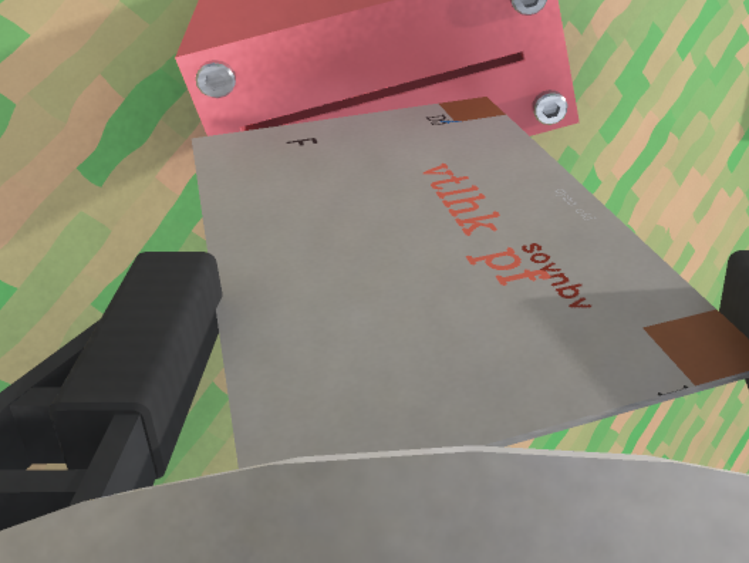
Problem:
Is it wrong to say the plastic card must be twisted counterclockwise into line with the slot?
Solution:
No

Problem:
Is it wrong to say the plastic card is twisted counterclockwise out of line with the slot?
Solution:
Yes

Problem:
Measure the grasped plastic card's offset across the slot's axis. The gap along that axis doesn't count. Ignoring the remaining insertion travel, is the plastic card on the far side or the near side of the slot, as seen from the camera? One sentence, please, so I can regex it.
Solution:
It is on the far side.

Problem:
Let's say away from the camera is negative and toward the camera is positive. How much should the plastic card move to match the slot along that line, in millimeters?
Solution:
+1.0 mm

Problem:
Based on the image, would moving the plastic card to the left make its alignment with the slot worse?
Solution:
Yes

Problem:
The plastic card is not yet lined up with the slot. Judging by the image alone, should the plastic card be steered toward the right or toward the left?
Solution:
Toward the right

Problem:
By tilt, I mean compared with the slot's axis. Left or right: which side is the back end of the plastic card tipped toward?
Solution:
Right

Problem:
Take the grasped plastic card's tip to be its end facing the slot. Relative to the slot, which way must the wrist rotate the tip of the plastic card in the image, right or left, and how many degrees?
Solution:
Right, 10.4 degrees

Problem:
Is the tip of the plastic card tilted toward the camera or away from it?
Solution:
away
